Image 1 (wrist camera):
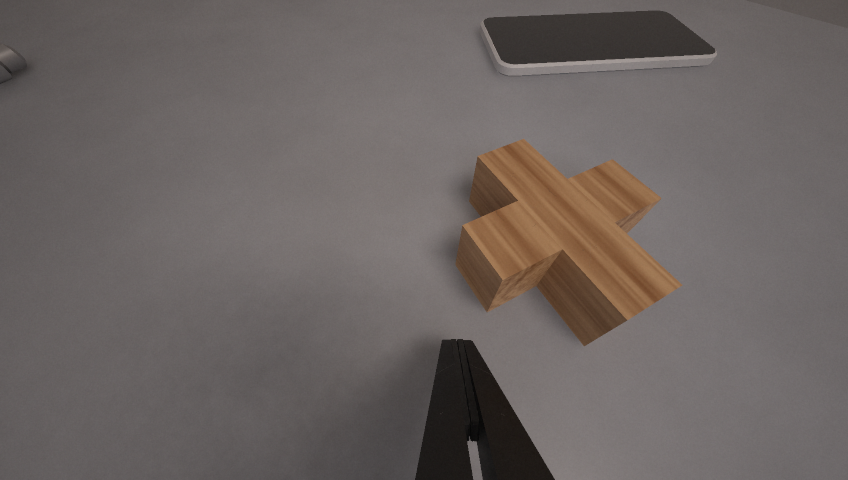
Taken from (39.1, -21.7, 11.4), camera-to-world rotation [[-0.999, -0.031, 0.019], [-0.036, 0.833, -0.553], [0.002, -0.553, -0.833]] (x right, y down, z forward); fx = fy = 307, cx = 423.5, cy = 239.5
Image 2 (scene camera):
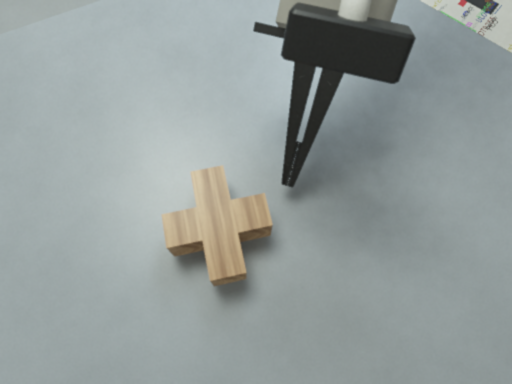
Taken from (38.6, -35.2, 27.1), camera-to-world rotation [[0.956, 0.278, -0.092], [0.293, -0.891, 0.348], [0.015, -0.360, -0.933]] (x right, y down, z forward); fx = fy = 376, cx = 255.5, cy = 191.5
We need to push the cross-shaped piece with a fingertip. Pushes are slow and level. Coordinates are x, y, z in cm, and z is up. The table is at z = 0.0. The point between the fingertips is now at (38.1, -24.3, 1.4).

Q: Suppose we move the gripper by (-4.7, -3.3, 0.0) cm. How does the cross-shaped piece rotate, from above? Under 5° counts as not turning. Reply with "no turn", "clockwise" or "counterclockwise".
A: counterclockwise

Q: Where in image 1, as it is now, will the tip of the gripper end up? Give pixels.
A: (578, 260)

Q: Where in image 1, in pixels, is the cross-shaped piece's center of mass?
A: (551, 233)

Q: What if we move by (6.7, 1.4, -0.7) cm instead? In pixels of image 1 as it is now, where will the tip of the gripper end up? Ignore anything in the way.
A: (245, 388)

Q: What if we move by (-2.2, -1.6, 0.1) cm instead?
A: (520, 299)
